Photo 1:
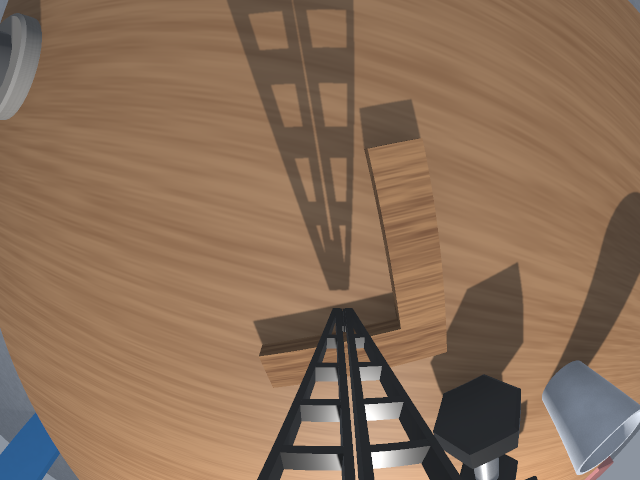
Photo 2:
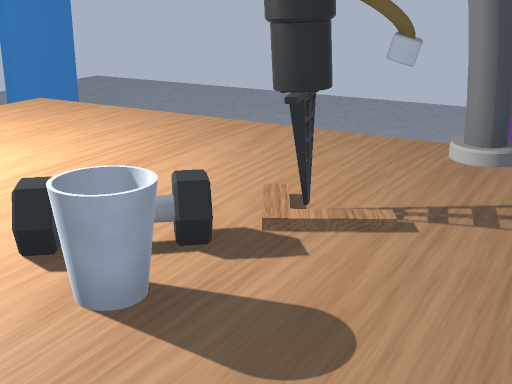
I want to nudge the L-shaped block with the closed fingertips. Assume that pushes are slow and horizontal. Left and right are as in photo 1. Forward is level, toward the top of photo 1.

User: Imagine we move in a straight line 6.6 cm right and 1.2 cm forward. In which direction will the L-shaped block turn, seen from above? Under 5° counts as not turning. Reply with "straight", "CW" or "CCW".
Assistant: straight

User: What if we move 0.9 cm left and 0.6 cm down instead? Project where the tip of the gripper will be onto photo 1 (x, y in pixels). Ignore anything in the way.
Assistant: (325, 305)
